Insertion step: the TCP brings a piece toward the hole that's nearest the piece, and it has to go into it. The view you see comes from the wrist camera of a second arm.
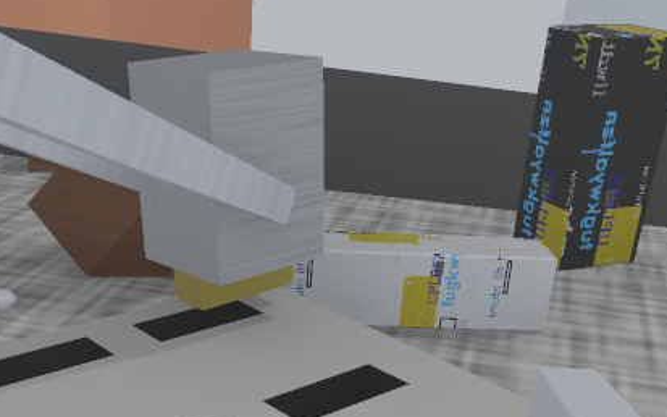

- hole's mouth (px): x=199, y=318
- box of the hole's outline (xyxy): [131, 298, 264, 342]
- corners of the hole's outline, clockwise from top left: x=131, y=324, x=233, y=298, x=264, y=313, x=160, y=342
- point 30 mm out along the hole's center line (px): x=199, y=195
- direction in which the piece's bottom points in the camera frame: [0.03, 0.88, 0.47]
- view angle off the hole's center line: 67.7°
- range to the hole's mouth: 23.8 cm
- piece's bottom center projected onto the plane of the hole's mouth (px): x=235, y=307

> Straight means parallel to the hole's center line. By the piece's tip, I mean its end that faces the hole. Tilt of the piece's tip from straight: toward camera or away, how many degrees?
Toward, 1.9°

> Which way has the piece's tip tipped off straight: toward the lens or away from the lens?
Toward the lens, by 1.9°.

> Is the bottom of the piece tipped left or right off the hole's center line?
right

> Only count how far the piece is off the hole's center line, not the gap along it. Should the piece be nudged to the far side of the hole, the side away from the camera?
No

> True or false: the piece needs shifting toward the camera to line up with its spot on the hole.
True

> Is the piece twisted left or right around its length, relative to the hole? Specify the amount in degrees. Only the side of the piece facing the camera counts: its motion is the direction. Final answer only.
0.0°
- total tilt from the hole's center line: 4.3°
